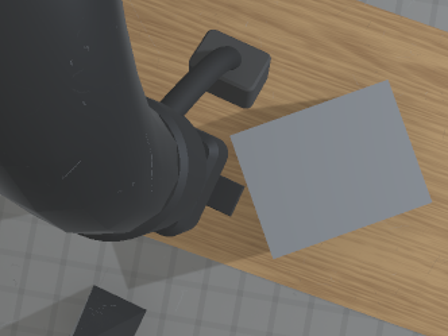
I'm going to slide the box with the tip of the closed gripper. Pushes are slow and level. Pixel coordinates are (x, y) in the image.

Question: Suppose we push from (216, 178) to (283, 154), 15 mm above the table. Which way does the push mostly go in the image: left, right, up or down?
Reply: right

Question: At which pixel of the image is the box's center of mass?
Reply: (331, 169)

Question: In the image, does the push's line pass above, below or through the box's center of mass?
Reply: Above it

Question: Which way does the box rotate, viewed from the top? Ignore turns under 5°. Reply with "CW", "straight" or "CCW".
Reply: CW
